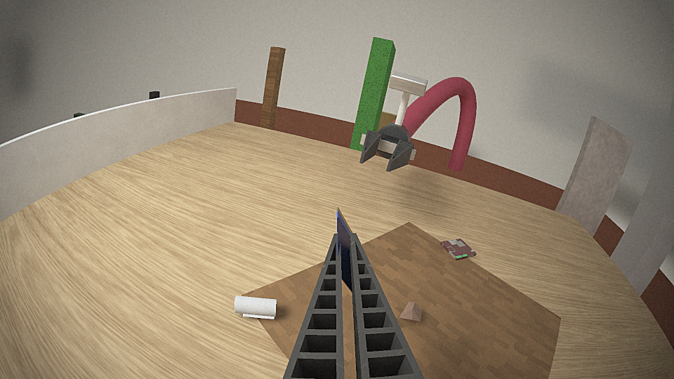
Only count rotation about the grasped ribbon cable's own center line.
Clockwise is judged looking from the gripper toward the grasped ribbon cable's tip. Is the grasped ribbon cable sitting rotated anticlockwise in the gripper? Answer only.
Yes
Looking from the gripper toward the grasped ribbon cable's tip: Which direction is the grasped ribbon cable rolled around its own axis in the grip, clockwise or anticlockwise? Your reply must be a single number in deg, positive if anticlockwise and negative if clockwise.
+24
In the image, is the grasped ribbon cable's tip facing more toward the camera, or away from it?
Away
